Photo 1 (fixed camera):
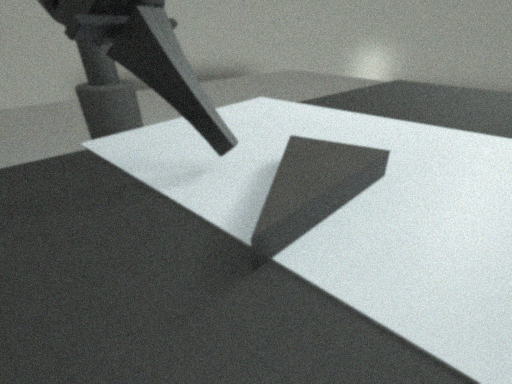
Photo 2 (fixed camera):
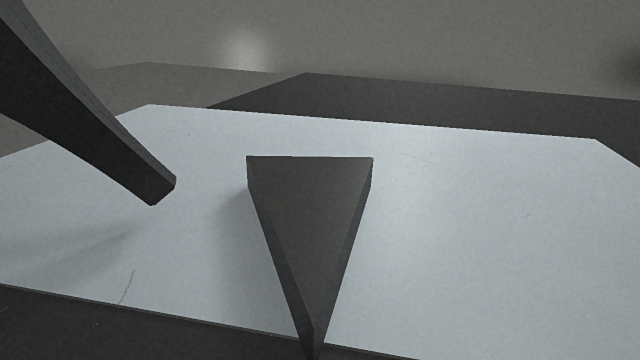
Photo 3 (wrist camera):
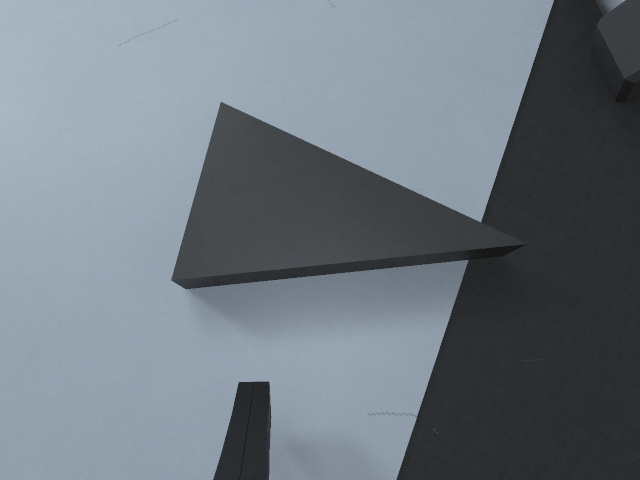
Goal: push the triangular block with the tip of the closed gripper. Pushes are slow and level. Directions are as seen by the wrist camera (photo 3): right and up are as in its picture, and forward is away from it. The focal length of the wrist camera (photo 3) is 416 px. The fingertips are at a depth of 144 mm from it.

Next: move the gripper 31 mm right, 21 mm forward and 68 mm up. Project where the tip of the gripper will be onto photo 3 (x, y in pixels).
[341, 205]

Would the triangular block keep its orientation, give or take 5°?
No
